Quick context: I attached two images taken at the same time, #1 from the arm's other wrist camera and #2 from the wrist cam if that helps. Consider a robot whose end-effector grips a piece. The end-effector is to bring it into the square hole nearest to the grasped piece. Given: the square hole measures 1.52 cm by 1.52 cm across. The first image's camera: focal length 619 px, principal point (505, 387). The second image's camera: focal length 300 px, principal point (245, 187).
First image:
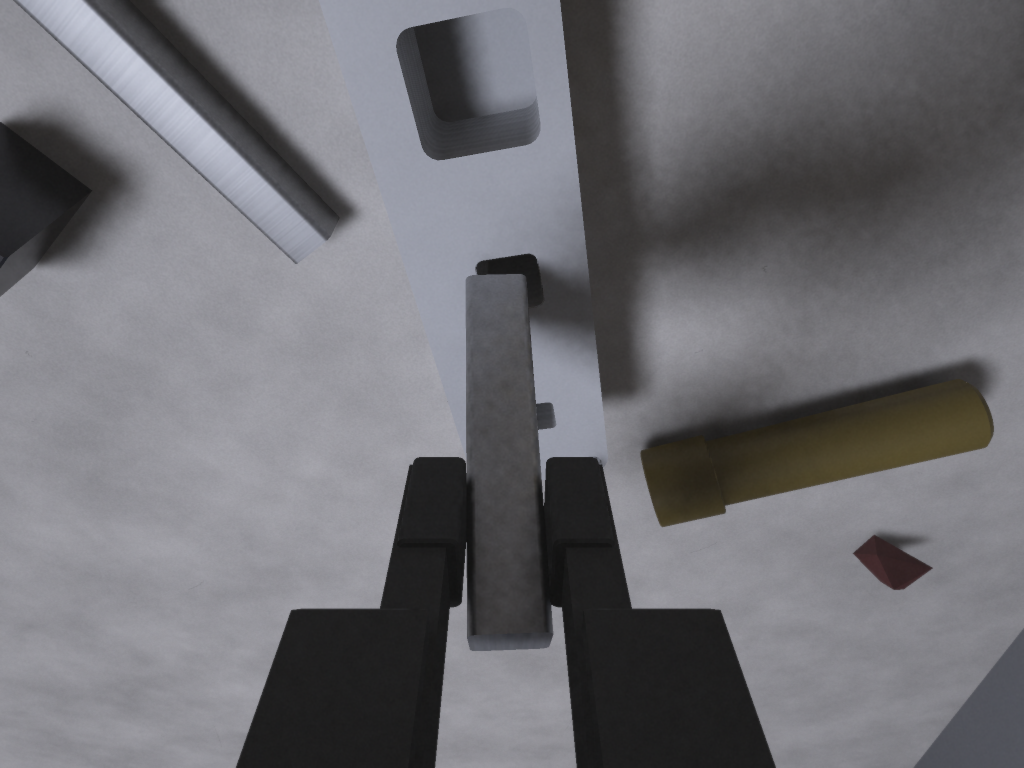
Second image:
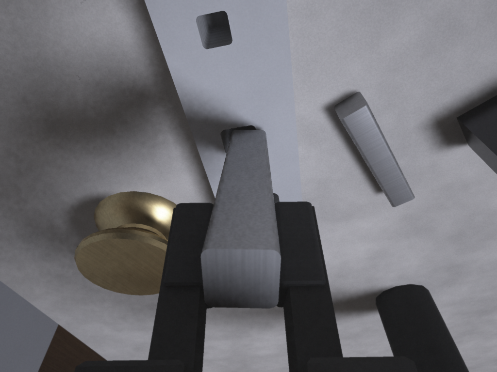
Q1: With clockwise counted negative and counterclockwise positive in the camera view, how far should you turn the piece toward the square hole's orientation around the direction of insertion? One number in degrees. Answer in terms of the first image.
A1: +10°

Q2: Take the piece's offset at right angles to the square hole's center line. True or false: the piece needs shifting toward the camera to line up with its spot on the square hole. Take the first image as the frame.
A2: True

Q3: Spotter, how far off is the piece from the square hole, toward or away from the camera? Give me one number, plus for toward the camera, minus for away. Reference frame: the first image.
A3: -1 mm

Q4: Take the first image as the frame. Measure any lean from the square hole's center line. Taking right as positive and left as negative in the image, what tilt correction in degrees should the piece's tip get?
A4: 3°

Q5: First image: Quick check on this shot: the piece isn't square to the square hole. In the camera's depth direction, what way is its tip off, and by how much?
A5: Toward the camera, 17°

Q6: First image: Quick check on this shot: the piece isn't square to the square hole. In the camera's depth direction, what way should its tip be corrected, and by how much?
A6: Away from the camera, 17°

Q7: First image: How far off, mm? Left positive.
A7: 3 mm

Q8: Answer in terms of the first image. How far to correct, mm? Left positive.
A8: -3 mm

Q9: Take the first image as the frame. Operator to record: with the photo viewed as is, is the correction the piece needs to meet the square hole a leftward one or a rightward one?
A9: Rightward
